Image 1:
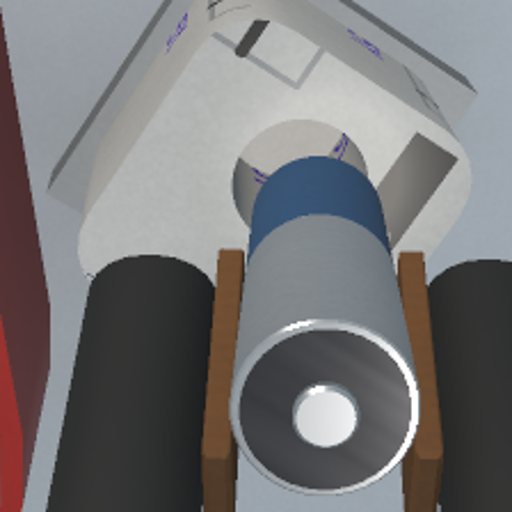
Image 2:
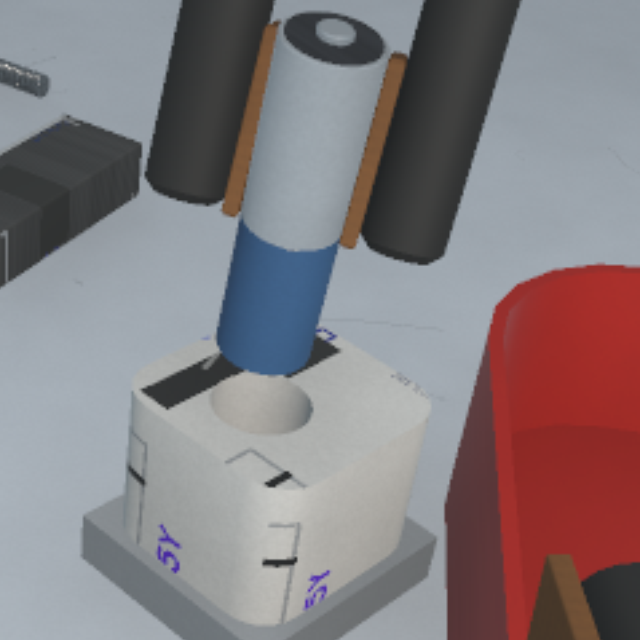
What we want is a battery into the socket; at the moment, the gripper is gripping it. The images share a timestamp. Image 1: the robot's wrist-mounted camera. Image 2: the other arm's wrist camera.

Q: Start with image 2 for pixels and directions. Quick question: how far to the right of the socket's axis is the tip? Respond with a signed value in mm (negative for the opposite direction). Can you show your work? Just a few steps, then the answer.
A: Tip at (262, 345), socket at (261, 403)
Gap along the axis ≈ 10.2 mm
Pushed straight in, it lands at (255, 401)
Its miss has a component of 6.6 px to the left
Scale that way ≈ 6.53 px/mm
Offset = 6.6 / 6.53 = 1.0 mm
=> -1.0

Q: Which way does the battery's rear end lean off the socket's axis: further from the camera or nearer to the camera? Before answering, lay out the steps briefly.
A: If it were straight, the battery would be seen about 56° from end-on
It's seen about 52° from end-on
Its rear end leans 56 - 52 = 4° nearer to the camera, so its tip points further from the camera
=> Nearer
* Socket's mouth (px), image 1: (300, 185)
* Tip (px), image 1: (317, 218)
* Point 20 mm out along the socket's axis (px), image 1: (316, 250)
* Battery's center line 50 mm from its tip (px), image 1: (325, 411)
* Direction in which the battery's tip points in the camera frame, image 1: [-0.06, -0.27, 0.96]
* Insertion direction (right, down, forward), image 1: [-0.14, -0.34, 0.93]
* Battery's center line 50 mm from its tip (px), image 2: (334, 37)
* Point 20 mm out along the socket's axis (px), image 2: (277, 292)
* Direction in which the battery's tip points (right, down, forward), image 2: [-0.17, 0.70, 0.70]
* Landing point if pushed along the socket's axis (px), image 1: (309, 187)
